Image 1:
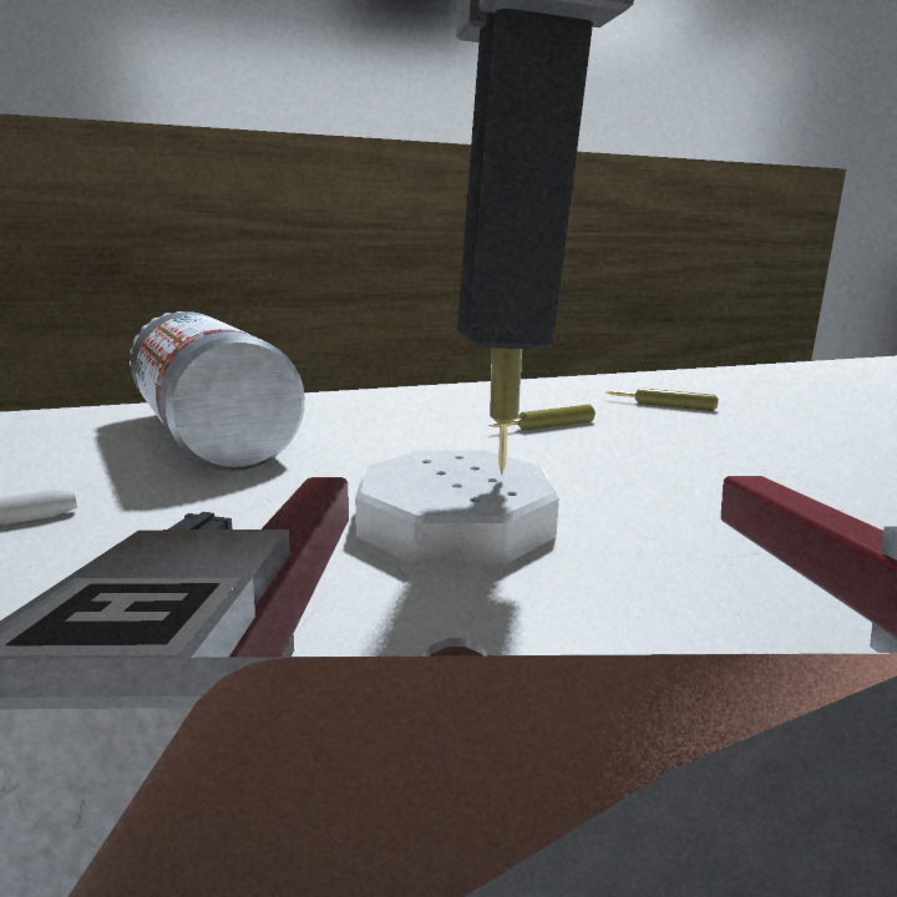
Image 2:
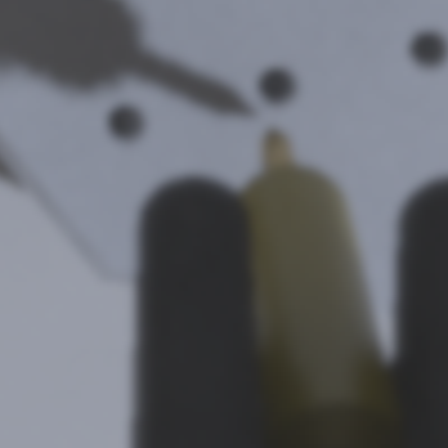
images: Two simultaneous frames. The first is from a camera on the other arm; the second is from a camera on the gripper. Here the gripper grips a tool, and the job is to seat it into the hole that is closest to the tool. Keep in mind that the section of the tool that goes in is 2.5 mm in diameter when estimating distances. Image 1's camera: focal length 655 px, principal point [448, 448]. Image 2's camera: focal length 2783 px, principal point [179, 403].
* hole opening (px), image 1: [492, 480]
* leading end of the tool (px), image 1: [501, 475]
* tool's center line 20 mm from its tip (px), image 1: [504, 411]
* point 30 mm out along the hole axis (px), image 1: [495, 382]
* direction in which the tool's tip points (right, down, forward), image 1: [-0.01, 0.95, 0.30]
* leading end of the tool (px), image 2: [272, 128]
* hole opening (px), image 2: [274, 86]
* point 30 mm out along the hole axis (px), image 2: [305, 239]
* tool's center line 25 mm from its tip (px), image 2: [296, 257]
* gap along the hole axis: 1.6 mm
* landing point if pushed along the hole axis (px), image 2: [270, 121]
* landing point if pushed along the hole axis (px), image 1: [501, 480]
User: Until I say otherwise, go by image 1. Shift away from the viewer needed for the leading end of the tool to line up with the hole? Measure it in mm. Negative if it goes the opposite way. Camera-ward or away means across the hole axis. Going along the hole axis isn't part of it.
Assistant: -0.5
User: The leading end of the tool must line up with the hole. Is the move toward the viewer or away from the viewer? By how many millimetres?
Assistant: 0.5 mm toward
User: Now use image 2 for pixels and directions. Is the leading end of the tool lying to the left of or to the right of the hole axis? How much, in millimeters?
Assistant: 0.8 mm left
